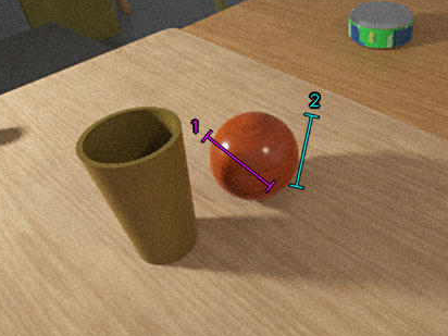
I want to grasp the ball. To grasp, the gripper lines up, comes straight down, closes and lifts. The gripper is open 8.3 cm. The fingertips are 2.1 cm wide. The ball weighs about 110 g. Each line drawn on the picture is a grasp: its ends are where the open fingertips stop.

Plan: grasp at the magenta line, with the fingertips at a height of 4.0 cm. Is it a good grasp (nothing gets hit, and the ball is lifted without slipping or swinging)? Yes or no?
Yes
